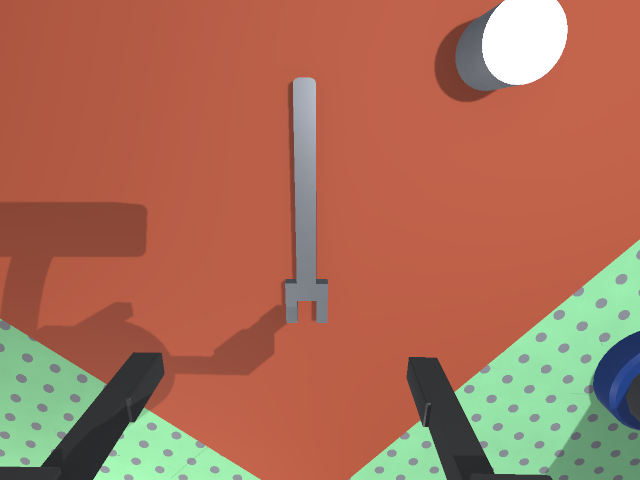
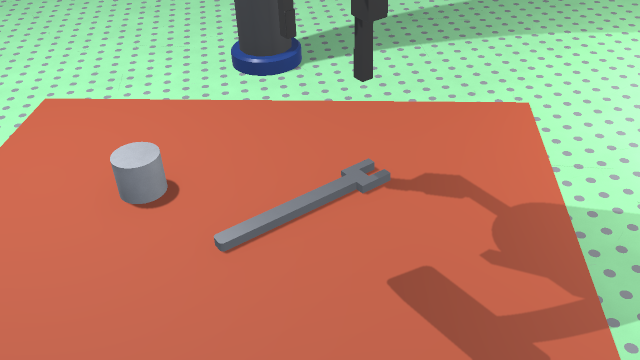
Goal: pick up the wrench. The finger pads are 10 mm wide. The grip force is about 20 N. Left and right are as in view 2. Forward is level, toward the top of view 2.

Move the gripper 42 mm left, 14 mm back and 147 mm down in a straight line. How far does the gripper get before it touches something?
About 146 mm
